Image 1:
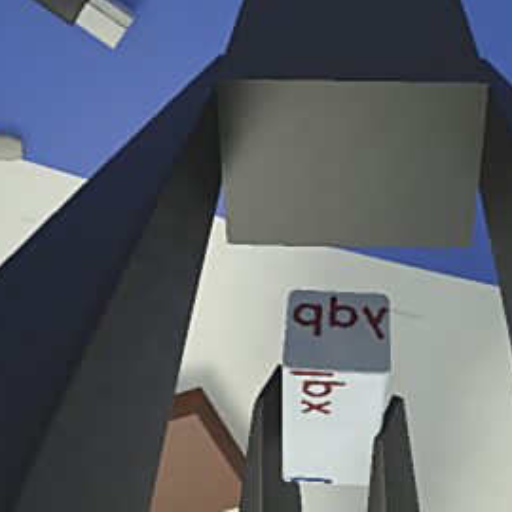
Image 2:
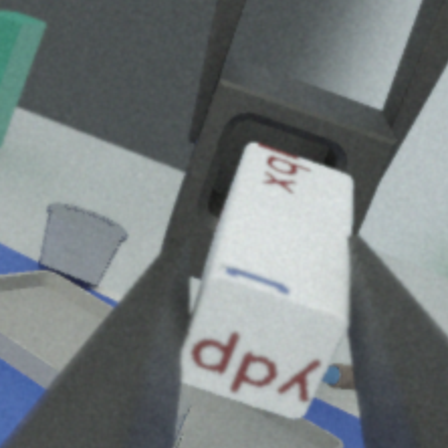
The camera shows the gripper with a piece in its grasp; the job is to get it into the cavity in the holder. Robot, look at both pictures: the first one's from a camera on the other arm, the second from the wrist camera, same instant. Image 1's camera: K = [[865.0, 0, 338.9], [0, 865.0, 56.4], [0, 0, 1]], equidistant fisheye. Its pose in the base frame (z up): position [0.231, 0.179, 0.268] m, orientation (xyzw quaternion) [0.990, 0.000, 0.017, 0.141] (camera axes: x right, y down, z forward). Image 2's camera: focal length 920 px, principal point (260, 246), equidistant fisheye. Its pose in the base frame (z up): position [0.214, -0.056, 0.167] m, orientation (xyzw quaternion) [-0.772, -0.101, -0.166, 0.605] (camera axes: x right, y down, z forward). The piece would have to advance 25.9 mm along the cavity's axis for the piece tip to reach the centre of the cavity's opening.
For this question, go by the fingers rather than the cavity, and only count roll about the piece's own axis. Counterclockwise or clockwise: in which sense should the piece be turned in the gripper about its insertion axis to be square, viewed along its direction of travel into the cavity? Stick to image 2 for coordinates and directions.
Counterclockwise

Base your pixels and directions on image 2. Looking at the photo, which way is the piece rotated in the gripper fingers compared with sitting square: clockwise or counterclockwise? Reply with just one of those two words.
clockwise

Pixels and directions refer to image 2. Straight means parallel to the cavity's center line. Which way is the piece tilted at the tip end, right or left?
Right

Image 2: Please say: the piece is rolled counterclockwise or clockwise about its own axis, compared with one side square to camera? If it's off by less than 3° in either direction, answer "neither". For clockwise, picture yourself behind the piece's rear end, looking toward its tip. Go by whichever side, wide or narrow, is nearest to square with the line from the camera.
Clockwise

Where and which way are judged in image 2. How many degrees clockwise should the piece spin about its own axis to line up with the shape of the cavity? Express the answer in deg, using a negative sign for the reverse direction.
0

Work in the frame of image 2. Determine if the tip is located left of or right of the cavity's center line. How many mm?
2.1 mm right

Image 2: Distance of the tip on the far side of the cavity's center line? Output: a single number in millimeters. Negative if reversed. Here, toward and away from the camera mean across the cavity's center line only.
-4.9

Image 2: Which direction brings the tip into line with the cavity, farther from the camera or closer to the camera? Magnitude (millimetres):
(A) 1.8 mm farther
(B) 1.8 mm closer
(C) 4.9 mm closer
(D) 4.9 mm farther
D

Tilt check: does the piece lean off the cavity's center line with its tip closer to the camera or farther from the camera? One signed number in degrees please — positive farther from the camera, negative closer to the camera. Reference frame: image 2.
-8

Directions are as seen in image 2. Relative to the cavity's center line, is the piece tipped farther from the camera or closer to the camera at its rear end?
Farther
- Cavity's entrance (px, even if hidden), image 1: (338, 189)
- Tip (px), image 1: (337, 329)
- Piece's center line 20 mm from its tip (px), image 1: (332, 393)
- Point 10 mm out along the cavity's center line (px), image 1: (338, 239)
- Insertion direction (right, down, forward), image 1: [0.01, -0.91, -0.41]
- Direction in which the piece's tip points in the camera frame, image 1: [0.05, -0.83, -0.55]
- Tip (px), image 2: (283, 205)
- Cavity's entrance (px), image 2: (271, 185)
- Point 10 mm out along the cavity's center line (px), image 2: (271, 202)
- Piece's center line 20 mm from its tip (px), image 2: (273, 267)
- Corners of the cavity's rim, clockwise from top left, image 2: (238, 118), (341, 154), (303, 250), (203, 216)
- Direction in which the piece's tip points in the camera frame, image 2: [0.10, -0.49, 0.86]
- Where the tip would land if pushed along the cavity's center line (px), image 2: (281, 161)
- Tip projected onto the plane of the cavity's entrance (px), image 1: (339, 207)
